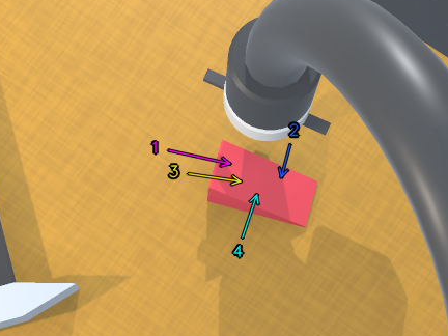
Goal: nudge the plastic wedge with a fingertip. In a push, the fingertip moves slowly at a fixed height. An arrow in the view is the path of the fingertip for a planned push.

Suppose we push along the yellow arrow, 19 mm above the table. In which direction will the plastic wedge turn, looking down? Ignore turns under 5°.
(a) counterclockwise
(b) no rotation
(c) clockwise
b
